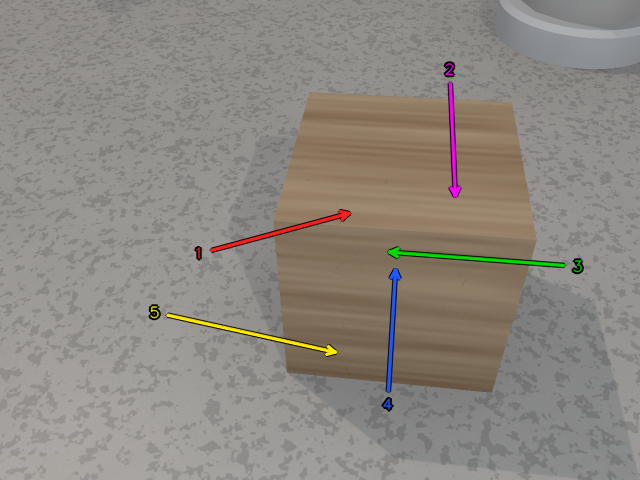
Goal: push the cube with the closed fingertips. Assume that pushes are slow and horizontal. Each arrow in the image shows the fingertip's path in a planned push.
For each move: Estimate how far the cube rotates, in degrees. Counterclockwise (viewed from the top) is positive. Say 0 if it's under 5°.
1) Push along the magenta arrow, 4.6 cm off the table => -31
